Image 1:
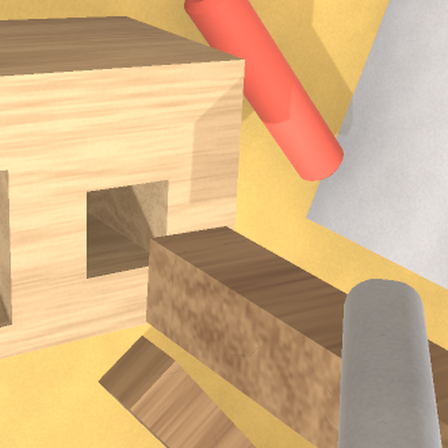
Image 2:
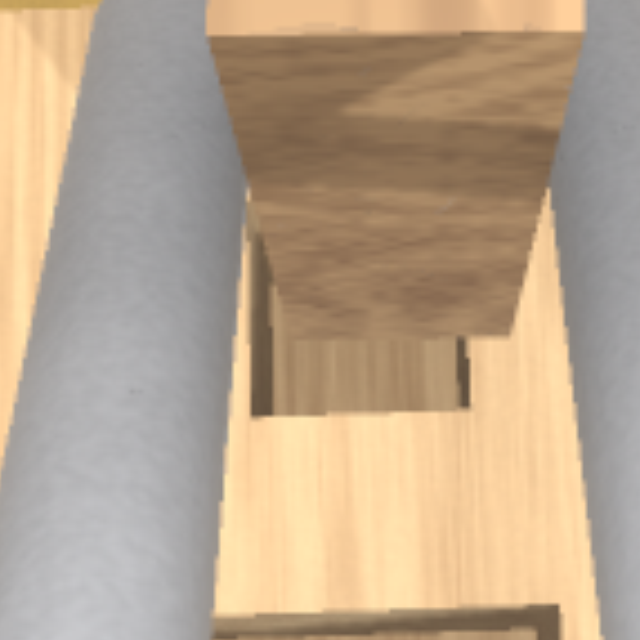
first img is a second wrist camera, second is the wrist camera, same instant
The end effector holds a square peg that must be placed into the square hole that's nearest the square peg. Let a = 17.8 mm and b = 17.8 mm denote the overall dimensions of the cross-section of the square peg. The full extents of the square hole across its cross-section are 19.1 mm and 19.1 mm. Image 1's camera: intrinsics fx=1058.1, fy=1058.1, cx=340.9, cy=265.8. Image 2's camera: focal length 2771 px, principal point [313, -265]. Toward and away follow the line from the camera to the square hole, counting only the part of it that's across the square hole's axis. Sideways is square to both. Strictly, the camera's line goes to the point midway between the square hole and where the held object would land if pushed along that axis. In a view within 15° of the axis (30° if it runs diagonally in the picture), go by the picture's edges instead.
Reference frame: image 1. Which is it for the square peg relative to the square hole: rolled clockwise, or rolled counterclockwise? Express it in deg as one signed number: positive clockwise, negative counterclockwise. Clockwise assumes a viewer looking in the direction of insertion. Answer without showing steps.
+1

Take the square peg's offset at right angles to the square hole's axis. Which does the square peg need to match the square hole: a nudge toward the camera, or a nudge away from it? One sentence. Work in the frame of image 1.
It needs a nudge toward the camera.

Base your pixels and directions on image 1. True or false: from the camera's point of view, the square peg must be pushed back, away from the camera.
False

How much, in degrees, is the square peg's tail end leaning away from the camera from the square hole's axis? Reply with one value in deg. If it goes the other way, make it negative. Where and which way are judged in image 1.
0

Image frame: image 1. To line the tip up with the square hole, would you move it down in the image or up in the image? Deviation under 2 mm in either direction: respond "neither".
neither
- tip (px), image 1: [186, 273]
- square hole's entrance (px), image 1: [127, 228]
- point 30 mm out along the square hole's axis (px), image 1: [207, 279]
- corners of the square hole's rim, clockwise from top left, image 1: [86, 191], [168, 179], [165, 262], [86, 278]
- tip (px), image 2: [398, 229]
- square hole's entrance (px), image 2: [357, 302]
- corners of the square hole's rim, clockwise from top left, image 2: [246, 198], [460, 190], [471, 410], [251, 417]
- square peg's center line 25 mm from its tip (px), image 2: [397, 169]
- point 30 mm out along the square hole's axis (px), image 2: [350, 243]
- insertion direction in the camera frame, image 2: [0.03, 0.35, 0.94]
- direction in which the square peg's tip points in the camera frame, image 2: [0.03, 0.35, 0.94]
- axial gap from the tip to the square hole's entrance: 18.2 mm
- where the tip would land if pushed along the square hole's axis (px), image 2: [399, 266]
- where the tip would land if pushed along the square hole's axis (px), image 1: [140, 243]
